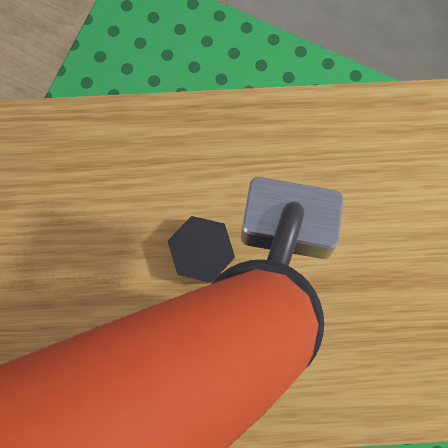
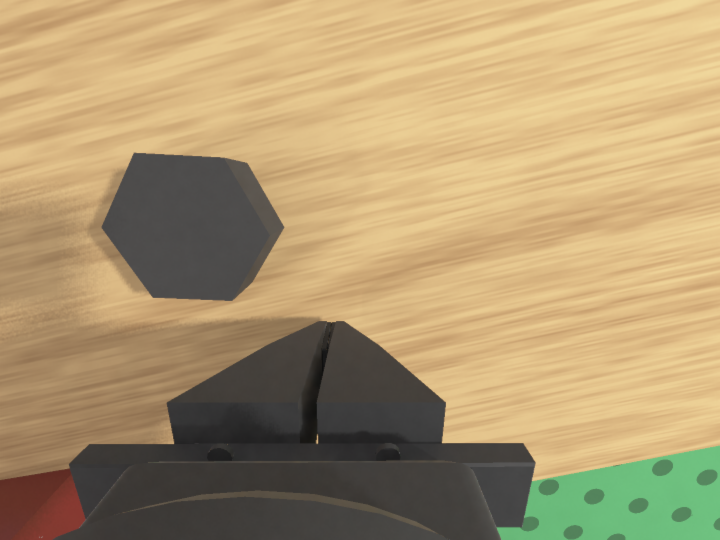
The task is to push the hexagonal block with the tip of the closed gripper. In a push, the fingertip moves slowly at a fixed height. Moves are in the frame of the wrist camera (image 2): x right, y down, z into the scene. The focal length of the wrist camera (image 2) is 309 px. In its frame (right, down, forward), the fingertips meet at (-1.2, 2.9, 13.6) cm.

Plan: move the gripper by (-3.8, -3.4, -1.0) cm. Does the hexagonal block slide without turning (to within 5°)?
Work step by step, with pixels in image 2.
The push goes from (331, 334) to (235, 255).
In image 2, it goes mostly left.
The center of mass is at (202, 227).
The push's line passes through the center of mass.
Pushing left, through the center of mass, slides it with almost no turn.
Answer: Yes

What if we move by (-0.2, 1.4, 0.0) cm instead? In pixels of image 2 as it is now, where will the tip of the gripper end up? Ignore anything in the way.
(326, 366)

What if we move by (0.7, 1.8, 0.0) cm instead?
(347, 377)

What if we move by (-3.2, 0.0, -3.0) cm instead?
(231, 353)

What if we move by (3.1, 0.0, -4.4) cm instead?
(421, 365)
